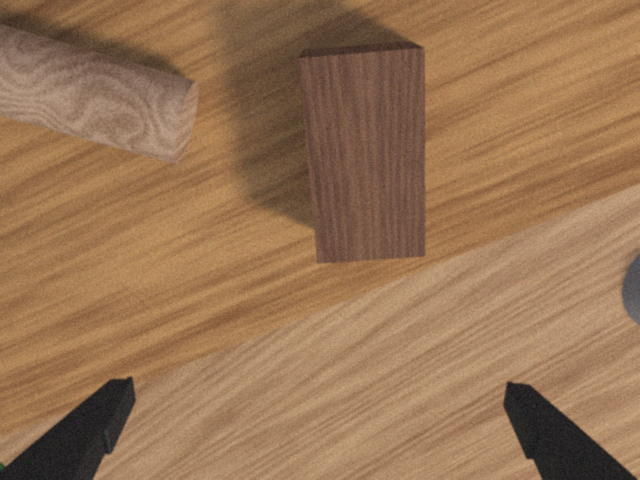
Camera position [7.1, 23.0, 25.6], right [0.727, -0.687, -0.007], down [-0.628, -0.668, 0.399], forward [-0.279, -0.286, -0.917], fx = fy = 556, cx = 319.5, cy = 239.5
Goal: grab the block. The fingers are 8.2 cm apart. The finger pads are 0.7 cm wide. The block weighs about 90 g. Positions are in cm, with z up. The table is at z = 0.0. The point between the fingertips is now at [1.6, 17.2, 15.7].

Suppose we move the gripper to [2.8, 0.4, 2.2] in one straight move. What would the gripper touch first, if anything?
Nothing
